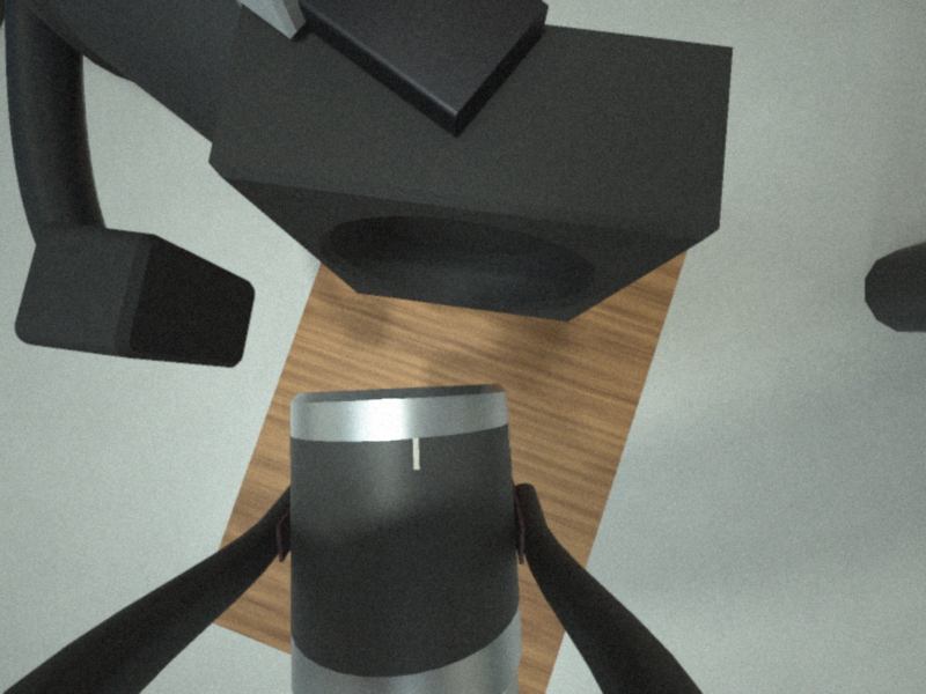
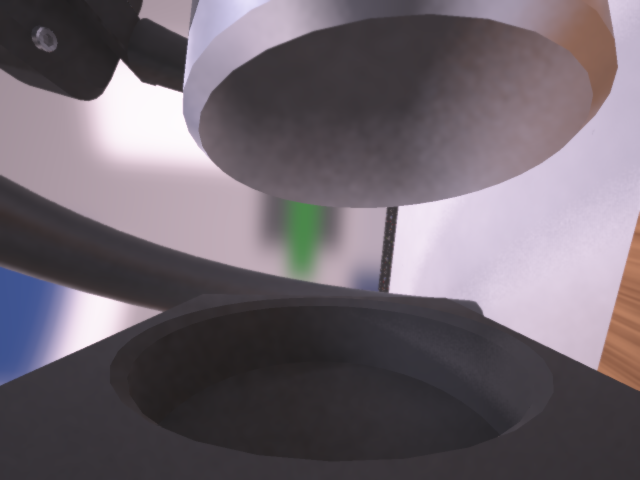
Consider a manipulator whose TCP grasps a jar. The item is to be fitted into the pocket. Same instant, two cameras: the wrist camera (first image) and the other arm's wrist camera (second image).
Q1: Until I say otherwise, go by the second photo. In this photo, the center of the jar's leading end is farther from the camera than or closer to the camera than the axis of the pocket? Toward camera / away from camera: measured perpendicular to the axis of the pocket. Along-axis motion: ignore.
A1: Closer

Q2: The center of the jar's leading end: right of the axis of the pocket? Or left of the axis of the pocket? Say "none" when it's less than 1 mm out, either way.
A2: Right

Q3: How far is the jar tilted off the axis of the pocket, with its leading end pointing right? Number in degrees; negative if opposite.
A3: 0.8

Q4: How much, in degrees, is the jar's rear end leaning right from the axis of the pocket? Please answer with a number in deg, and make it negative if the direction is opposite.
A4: -0.8

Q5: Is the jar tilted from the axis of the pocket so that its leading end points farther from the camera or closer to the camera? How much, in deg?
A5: 10.5 degrees closer

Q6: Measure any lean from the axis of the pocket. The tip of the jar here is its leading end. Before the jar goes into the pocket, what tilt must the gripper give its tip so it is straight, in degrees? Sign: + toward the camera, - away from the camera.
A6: -10.5°

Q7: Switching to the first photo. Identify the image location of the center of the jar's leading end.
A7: (403,387)

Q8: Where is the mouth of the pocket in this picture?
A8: (461,278)

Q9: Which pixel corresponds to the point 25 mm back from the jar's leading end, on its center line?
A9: (406,487)

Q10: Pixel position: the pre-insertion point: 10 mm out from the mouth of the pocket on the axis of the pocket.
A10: (455,317)

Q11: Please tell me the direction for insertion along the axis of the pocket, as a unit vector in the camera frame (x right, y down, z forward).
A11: [0.14, -0.99, 0.10]

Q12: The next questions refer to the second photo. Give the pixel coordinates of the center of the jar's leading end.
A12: (374,161)

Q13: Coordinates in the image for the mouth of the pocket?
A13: (327,331)

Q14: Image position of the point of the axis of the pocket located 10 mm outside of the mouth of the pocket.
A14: (328,278)

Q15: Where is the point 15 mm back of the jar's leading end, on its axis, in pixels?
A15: (373,73)

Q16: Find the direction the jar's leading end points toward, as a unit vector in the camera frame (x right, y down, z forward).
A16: [-0.02, 0.98, -0.18]

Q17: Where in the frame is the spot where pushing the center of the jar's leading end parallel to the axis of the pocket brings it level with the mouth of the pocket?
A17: (372,354)

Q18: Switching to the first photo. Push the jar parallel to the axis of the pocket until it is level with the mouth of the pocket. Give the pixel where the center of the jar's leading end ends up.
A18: (419,279)

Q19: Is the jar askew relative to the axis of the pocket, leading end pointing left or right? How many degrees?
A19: 10.5 degrees left

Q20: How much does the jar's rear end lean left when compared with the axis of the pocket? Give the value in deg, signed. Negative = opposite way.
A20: -10.5
